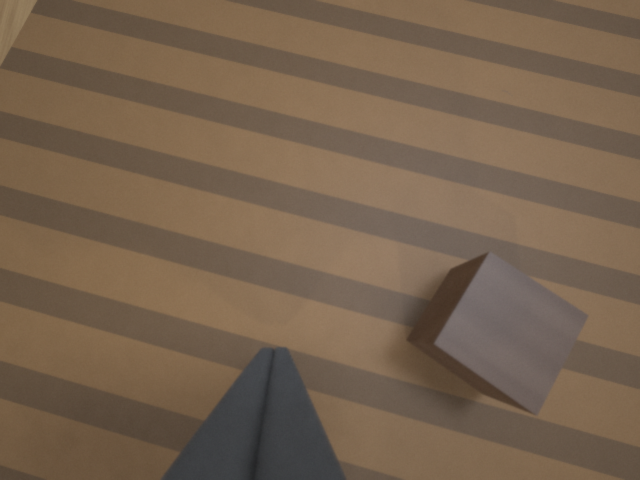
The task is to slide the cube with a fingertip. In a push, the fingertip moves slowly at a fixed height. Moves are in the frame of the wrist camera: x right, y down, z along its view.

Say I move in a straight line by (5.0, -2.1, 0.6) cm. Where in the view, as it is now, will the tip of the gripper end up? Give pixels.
(469, 268)

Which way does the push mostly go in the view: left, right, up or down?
right

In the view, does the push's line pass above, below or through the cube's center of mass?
Above it

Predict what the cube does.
It slides, and turns clockwise by about 35° (seen from above).
